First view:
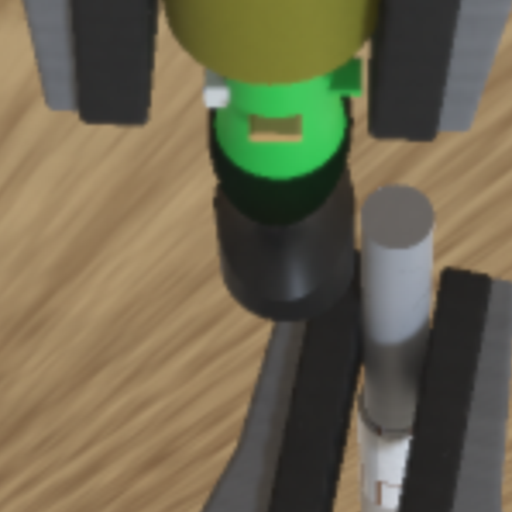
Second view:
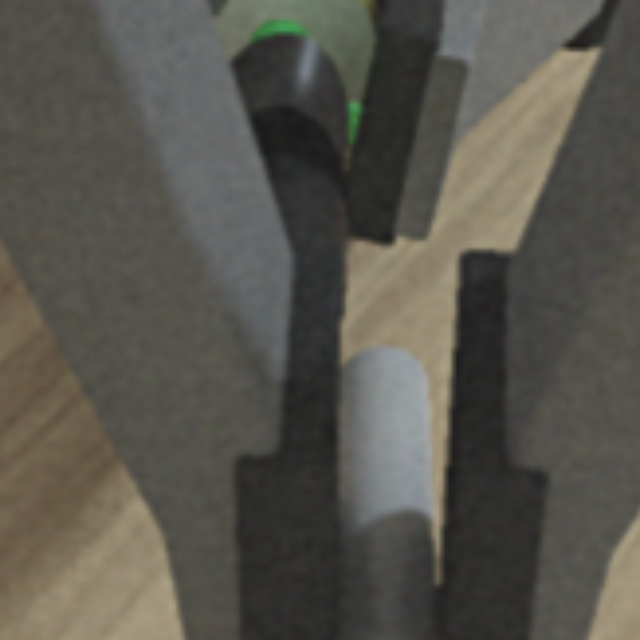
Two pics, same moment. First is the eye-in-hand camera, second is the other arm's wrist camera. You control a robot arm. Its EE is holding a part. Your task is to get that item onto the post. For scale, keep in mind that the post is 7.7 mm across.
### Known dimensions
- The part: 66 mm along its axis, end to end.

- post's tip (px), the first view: (397, 216)
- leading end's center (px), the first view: (287, 262)
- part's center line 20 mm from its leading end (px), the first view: (282, 160)
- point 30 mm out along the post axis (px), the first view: (398, 57)
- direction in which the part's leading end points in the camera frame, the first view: [0.01, 0.54, 0.84]
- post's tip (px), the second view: (382, 385)
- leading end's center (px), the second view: (260, 301)
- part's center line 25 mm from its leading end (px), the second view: (272, 155)
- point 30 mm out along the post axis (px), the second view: (379, 203)
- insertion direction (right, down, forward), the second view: [0.05, 0.68, -0.73]
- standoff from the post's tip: 0.3 mm
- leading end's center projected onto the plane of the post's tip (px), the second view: (260, 303)
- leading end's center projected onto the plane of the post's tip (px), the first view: (287, 264)
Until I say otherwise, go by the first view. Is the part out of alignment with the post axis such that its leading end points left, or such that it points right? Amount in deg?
1° left
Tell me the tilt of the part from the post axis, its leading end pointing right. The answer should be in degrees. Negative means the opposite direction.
-1
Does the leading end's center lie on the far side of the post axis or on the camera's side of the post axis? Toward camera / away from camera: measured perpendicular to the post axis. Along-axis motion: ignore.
camera's side
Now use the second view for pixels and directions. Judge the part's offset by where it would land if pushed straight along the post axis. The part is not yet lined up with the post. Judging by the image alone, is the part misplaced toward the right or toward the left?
Toward the left
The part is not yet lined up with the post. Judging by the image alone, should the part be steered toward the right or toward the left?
Toward the right
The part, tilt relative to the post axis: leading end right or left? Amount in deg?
1° left
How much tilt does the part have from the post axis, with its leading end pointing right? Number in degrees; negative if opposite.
-1
